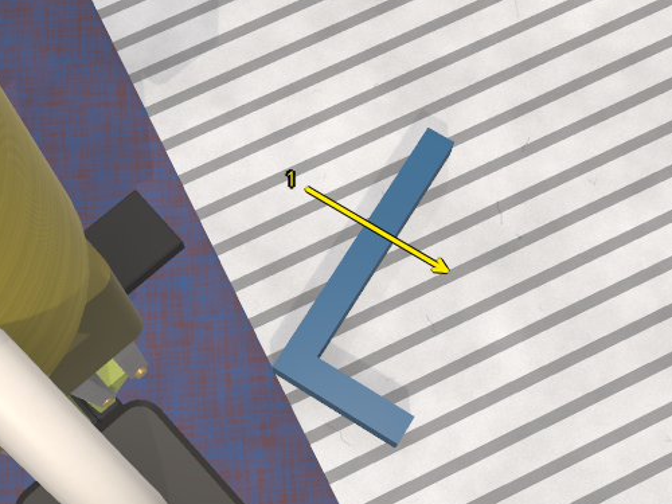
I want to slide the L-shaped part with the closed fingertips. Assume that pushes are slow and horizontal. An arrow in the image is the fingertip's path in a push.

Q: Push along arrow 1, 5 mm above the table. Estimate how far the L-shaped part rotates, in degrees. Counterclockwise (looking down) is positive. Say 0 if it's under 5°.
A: -38
